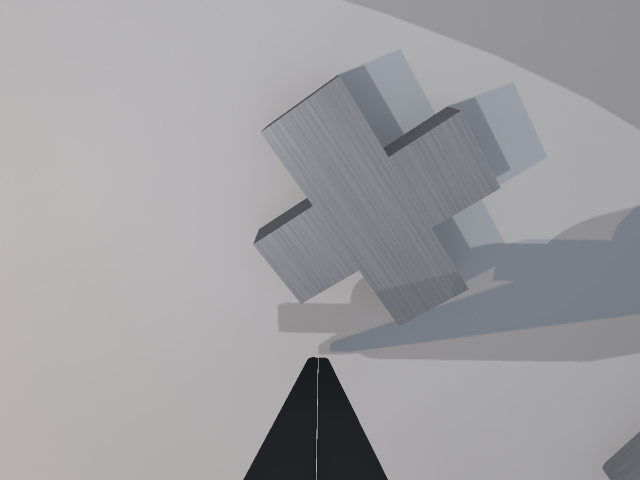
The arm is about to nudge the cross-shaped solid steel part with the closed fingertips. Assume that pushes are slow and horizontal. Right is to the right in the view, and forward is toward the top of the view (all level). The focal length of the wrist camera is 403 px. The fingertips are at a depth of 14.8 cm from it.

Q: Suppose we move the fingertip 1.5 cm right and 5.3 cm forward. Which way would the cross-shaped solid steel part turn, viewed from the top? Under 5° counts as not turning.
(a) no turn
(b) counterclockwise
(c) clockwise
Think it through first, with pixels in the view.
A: The push goes from (318, 361) to (364, 228).
In the view, it goes mostly up.
The center of mass is at (370, 210).
The push's line passes through the center of mass.
Pushing up, through the center of mass, slides it with almost no turn.
Answer: a

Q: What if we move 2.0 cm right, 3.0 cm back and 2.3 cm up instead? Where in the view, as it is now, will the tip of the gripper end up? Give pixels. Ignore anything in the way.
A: (374, 476)

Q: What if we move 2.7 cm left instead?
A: (245, 360)
